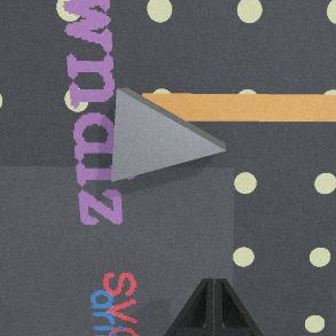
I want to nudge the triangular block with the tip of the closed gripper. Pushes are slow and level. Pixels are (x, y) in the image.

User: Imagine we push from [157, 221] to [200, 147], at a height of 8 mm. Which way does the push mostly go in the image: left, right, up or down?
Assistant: up

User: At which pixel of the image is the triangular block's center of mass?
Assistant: [155, 138]

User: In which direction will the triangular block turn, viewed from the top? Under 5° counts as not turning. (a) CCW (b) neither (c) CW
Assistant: a
